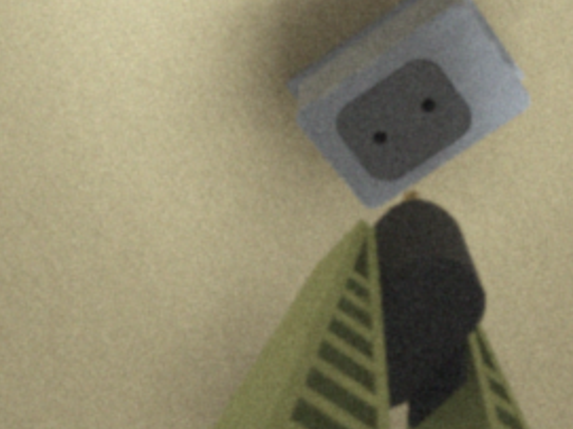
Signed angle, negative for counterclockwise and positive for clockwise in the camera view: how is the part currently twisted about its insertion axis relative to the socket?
-15°

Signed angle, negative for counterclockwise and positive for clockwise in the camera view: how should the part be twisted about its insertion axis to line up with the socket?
15°

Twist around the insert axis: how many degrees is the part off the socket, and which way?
15°, counterclockwise

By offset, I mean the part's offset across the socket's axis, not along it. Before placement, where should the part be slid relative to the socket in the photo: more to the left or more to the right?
It should be slid more to the right.

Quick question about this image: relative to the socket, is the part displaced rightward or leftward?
It's displaced leftward.

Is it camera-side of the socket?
Yes.

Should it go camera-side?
No.

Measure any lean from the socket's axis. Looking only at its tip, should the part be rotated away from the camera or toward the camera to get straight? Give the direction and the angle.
Toward the camera, 2°

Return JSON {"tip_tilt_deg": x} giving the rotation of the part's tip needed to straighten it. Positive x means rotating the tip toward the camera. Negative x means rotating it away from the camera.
{"tip_tilt_deg": 2}

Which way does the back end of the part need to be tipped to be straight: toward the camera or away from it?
The back end needs to be tipped away from the camera.

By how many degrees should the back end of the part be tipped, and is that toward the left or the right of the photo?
2°, toward the left.
